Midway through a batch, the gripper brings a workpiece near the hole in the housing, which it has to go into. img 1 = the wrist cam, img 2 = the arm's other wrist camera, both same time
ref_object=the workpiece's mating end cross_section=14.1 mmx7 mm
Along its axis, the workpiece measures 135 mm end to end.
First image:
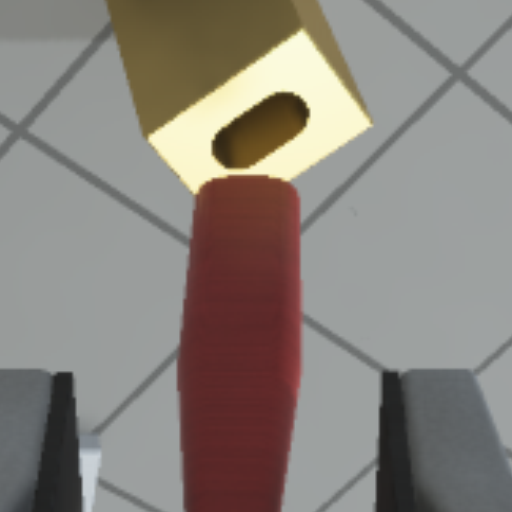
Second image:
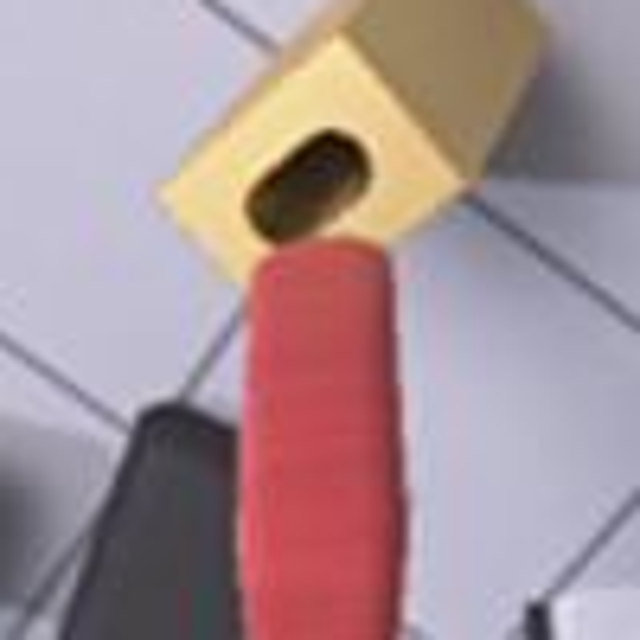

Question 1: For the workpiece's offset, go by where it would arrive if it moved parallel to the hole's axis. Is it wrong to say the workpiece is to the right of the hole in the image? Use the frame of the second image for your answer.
No
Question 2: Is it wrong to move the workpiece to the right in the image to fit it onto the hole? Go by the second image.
Yes
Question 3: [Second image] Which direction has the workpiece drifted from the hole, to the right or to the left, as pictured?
It has drifted to the right.
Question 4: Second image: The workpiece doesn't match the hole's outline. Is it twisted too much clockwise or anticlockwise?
clockwise
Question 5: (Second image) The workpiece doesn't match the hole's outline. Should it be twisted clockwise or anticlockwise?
anticlockwise
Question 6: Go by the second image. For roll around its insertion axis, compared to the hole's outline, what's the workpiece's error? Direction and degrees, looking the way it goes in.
Clockwise 33.5°
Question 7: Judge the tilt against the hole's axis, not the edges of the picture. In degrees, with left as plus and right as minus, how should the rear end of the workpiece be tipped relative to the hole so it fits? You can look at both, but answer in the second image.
+13.4°
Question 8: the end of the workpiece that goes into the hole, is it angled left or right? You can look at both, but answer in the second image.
left
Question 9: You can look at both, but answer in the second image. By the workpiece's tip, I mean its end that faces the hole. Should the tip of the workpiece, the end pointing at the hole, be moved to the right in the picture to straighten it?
Yes
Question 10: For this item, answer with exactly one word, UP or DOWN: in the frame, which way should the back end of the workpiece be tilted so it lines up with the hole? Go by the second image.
UP
